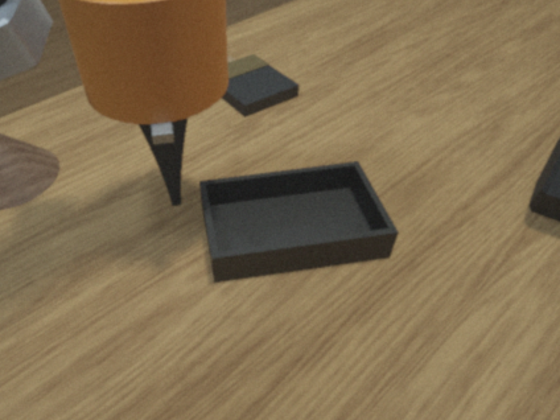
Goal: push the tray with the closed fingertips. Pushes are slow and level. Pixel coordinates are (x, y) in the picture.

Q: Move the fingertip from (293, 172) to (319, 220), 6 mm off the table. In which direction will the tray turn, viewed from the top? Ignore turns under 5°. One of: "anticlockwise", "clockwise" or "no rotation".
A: clockwise
